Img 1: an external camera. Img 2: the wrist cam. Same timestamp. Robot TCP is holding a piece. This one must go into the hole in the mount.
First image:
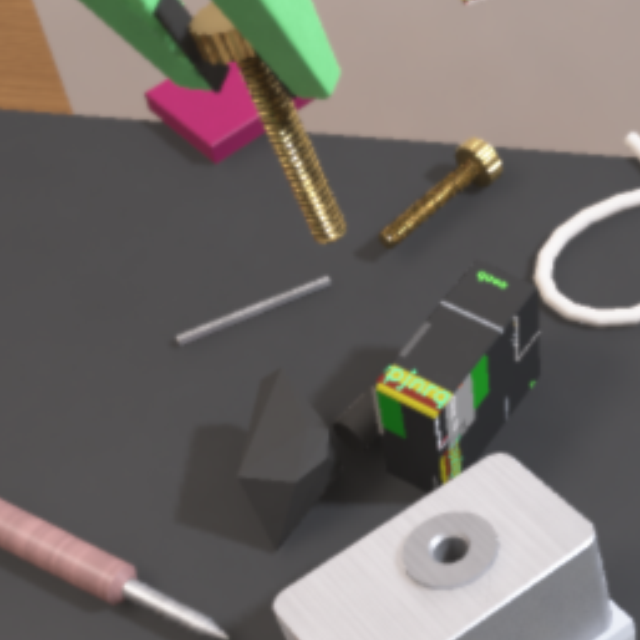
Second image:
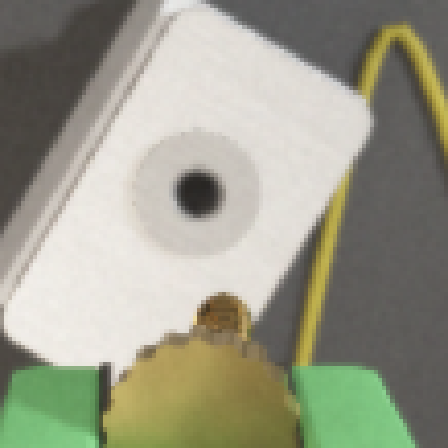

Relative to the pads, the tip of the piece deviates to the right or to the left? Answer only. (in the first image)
Right
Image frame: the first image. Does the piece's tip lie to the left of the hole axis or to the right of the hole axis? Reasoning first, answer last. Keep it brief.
Tip at [331, 234], hole at [449, 547]
Gap along the axis ≈ 83.8 mm
Pushed straight in, it lands at [436, 557]
Its miss has a component of 15.6 px to the left
Scale that way ≈ 4.85 px/mm
Offset = 15.6 / 4.85 = 3.2 mm
Answer: Left
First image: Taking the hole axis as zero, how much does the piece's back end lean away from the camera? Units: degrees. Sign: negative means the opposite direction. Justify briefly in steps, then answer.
If it were straight, the piece would be seen about 56° from end-on
It's seen about 60° from end-on
Its back end leans 60 - 56 = 4° further from the camera, so its tip points nearer to the camera
Answer: 4
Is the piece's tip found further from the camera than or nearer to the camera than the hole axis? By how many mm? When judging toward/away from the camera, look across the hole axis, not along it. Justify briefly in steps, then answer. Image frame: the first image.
Tip at [331, 234], hole at [449, 547]
Gap along the axis ≈ 83.8 mm
Pushed straight in, it lands at [436, 557]
Its miss has a component of 5.1 px nearer to the camera
Scale that way ≈ 3.54 px/mm
Offset = 5.1 / 3.54 = 1.4 mm
Answer: Nearer, 1.4 mm
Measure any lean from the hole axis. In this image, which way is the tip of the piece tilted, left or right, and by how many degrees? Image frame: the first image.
Right, 5 degrees
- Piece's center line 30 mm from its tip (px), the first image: [263, 80]
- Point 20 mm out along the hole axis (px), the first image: [428, 481]
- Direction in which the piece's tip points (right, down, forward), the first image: [0.28, 0.74, 0.61]
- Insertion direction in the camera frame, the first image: [0.18, 0.73, 0.66]
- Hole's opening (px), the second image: [197, 194]
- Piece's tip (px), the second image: [223, 319]
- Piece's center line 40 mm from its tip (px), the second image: [201, 427]
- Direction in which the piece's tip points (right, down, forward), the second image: [0.11, -0.15, 0.98]
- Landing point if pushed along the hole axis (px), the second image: [187, 214]
